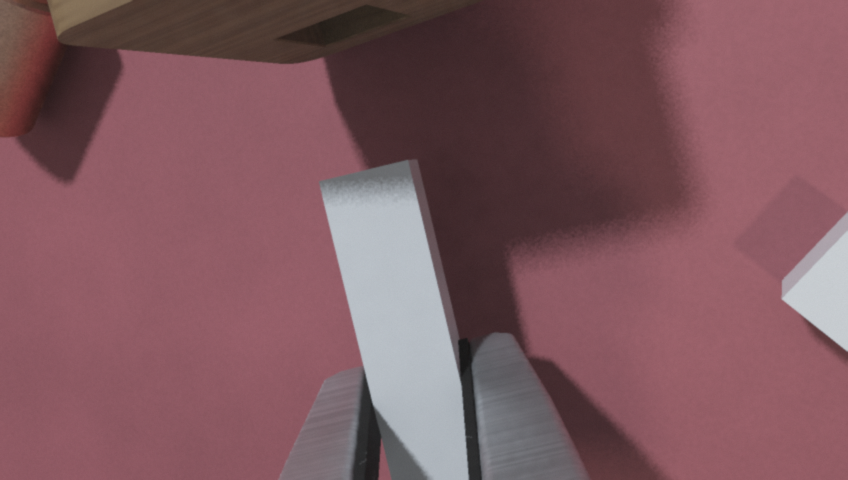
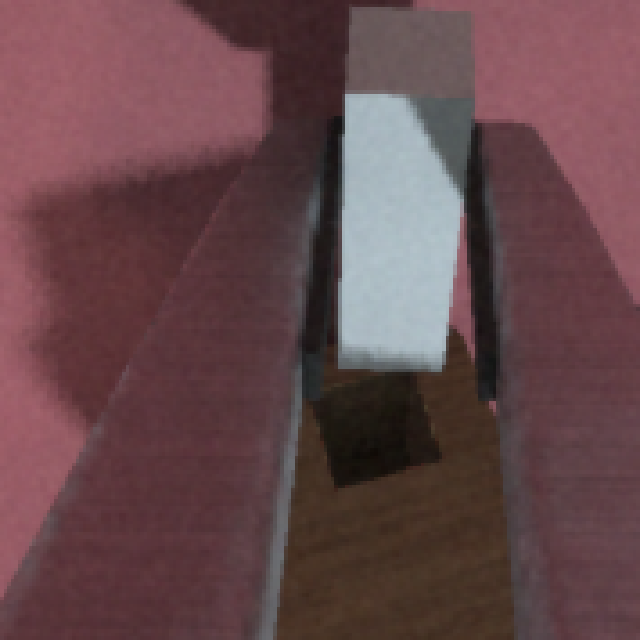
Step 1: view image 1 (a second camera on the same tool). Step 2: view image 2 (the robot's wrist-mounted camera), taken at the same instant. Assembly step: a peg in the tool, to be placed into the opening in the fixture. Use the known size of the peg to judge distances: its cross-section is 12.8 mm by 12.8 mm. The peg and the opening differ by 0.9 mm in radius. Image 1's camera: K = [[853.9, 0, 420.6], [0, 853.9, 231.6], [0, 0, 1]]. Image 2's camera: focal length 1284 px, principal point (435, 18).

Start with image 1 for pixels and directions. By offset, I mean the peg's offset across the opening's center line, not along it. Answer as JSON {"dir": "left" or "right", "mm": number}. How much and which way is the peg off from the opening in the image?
{"dir": "left", "mm": 2}
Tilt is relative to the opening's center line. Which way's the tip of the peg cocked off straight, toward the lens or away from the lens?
Toward
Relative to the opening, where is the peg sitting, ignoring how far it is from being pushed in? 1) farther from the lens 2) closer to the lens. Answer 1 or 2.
1
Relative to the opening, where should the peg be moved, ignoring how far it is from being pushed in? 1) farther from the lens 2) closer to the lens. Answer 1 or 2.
2
